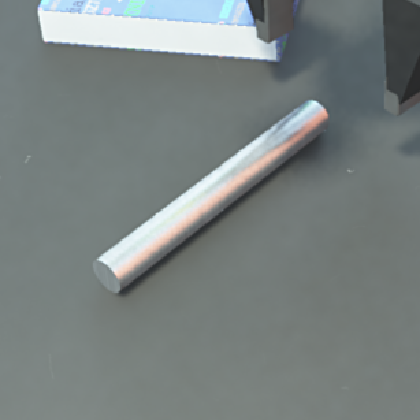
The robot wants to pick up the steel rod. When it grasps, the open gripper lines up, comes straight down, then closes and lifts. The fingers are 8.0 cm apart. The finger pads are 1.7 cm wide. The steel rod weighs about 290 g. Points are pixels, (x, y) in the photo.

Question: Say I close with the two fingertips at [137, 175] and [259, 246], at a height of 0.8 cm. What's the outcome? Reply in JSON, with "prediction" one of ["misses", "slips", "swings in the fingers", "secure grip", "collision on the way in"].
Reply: {"prediction": "secure grip"}
